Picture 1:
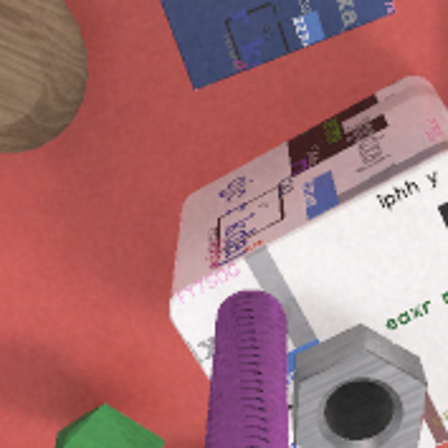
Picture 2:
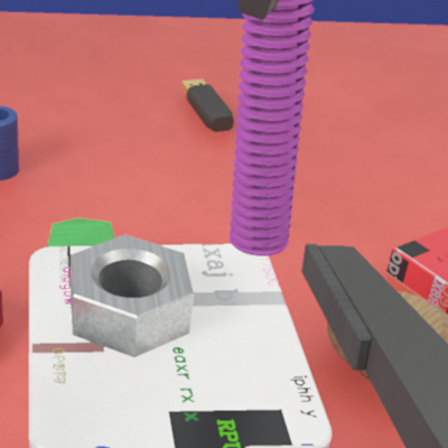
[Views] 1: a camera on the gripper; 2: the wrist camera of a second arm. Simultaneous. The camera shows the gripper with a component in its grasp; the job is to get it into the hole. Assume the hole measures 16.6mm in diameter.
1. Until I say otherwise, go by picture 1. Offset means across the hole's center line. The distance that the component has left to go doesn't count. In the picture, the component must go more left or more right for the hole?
More right

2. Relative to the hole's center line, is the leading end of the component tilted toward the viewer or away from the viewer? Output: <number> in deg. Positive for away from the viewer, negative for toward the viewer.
-4

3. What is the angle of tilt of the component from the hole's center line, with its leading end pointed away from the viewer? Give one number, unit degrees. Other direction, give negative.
-4

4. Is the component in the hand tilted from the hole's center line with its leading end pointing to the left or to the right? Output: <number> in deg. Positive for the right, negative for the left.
2

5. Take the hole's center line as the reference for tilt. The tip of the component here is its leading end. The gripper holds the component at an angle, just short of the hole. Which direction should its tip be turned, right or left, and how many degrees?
Left, 2 degrees

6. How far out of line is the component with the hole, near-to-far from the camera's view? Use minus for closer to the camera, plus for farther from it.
-29.1 mm

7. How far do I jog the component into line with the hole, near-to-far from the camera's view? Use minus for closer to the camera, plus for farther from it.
+29.1 mm
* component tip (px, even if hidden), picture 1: (251, 319)
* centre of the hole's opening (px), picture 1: (359, 415)
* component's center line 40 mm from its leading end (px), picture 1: (247, 424)
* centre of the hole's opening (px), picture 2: (130, 272)
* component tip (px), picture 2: (258, 241)
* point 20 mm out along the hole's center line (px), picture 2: (134, 208)
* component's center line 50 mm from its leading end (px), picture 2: (273, 64)
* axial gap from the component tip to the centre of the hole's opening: 1.9 mm
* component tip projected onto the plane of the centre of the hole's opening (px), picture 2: (257, 247)
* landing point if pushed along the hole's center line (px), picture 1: (251, 315)
